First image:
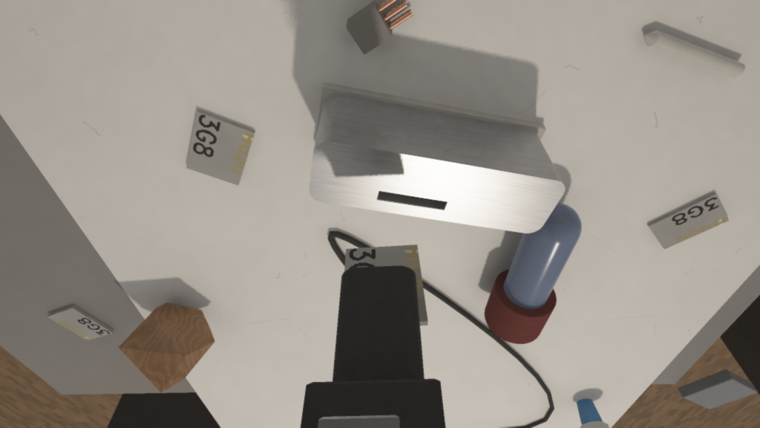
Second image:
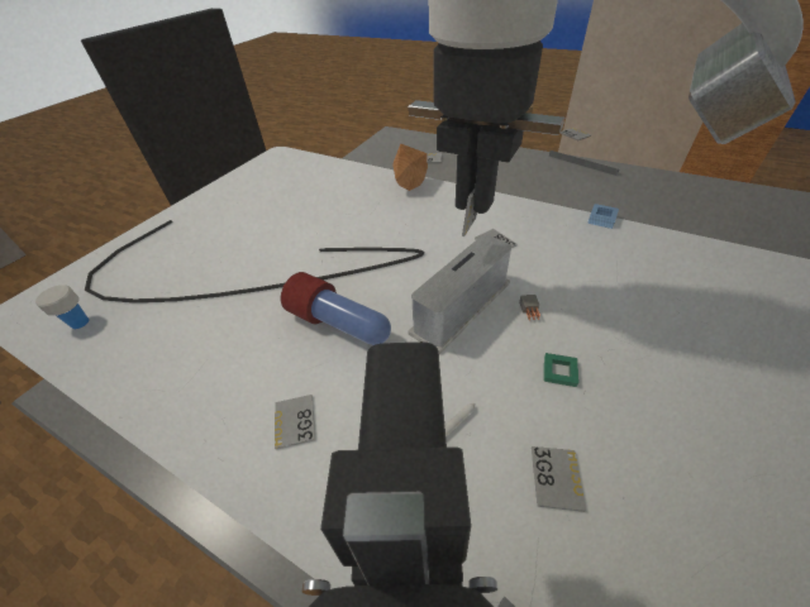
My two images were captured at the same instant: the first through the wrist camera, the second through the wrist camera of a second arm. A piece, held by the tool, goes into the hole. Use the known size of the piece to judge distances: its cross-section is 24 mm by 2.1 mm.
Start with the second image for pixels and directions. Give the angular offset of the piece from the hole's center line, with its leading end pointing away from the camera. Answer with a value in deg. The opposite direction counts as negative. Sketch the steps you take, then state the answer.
Leading end at (469, 227)
20 mm back along its center line: (473, 203)
If it were straight, that would be at (470, 202)
The difference has a component of 0.8 px towards the camera
At about 0.78 px/mm, that's 0.8 / 0.78 = 1.0 mm
Its tail end leans asin(1.0 / 20) = 3° that way, so its leading end points away from the camera
=> 3
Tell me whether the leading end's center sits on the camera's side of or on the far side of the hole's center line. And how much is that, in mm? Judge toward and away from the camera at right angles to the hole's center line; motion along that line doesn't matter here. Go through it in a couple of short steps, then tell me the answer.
The second image: leading end at (469, 227), hole at (463, 261)
The first image: leading end at (381, 248), hole at (412, 200)
Let g be the gap along the axis, d the offset away from the second image's camera, and s the offset to the right in the second image
s ≈ 1.9 mm
In the second image it looks 24.4 mm out along the axis: 0.78 g + 0.63 d = 24.4
In the first image it looks -11.7 mm across the axis (right is positive): -0.97 d - 0.25 s = -11.7
Solving: g = 21.9 mm, d = 11.6 mm
=> 11.6 mm to the far side
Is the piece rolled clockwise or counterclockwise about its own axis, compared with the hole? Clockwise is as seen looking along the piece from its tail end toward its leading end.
counterclockwise
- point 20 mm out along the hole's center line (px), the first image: (415, 239)
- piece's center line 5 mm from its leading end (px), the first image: (382, 258)
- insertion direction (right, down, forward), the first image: [0.00, -0.67, 0.74]
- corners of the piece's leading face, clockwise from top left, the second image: (473, 217), (476, 218), (464, 237), (461, 236)
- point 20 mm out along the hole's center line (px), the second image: (465, 238)
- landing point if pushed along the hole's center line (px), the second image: (467, 251)
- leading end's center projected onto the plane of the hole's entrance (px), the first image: (381, 205)
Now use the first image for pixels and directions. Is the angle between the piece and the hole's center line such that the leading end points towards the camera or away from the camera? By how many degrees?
5° away
